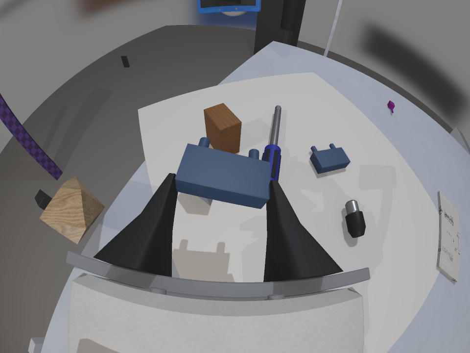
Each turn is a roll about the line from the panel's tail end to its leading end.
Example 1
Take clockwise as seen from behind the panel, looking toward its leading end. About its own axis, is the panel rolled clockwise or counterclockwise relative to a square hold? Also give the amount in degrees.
Clockwise, 7.4°
